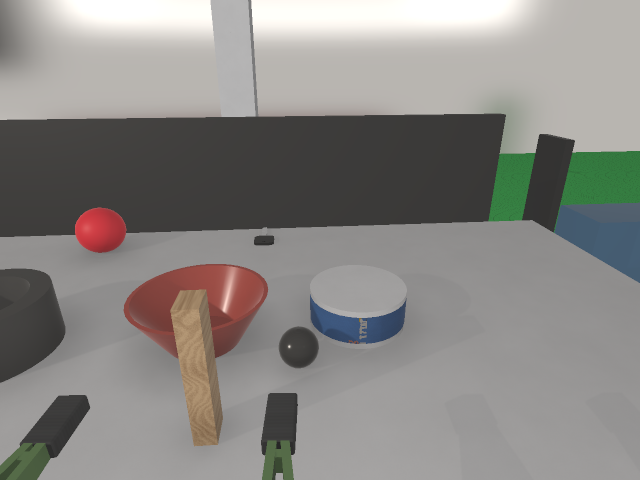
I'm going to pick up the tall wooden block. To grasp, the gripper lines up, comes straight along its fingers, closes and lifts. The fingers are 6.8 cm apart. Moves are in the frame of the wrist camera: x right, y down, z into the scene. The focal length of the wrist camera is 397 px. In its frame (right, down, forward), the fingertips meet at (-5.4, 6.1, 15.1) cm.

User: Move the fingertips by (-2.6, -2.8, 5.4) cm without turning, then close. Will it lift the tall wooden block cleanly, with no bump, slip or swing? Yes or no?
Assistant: No

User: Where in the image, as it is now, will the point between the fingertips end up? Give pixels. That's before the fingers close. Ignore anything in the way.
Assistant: (165, 304)
